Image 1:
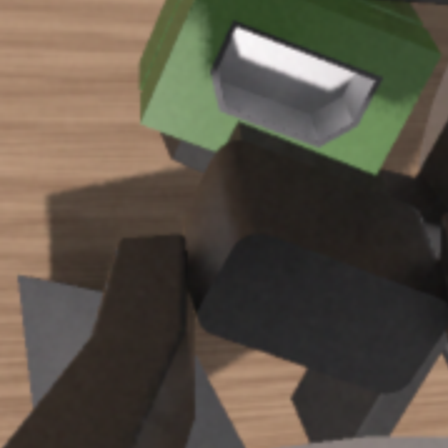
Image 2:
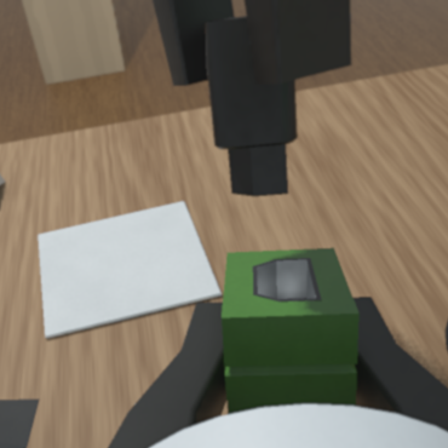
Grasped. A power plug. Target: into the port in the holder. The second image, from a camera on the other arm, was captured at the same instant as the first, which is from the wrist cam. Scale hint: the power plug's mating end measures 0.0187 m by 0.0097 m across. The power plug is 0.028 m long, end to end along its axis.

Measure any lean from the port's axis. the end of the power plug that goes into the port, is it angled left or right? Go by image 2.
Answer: right
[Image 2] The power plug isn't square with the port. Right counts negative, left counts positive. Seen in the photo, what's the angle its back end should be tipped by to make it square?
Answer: -1.9°
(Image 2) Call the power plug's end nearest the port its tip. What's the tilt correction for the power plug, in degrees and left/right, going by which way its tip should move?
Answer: 1.9° left
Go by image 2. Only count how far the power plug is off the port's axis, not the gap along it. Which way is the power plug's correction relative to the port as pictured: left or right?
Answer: Right
